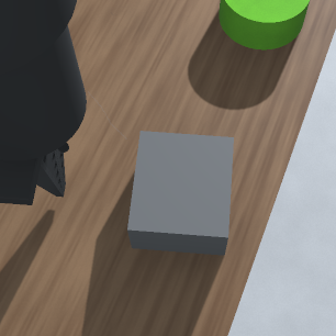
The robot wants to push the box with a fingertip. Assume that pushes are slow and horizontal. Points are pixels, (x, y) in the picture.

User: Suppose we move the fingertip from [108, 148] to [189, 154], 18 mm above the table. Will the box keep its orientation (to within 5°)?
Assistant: No
